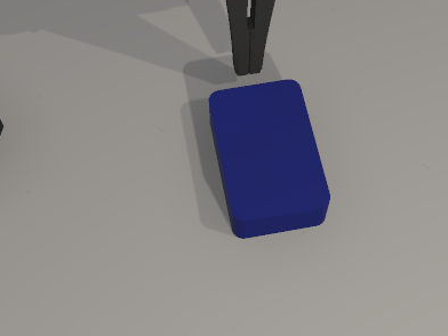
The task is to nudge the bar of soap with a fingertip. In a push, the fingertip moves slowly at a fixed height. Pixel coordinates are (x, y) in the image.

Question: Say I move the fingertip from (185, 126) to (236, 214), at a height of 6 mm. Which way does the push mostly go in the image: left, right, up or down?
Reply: down

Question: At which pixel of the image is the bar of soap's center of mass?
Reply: (266, 157)

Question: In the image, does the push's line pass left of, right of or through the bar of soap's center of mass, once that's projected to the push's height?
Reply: Left of it

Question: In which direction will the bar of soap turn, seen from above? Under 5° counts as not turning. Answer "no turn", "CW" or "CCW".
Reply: CCW
